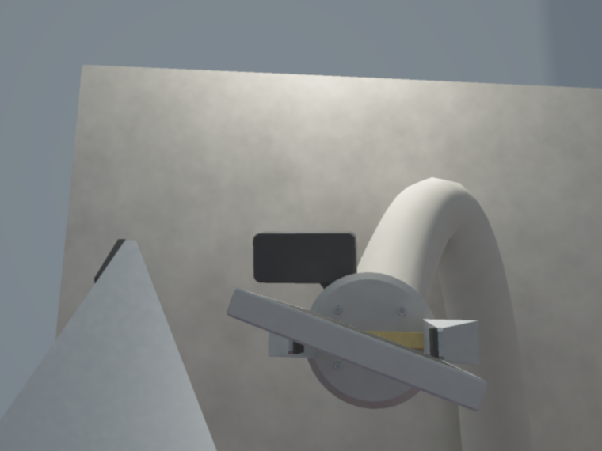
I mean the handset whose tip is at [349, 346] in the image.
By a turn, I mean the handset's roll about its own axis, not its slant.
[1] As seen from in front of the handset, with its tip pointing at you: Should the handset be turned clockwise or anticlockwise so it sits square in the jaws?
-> anticlockwise
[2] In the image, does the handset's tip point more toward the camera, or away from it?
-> toward
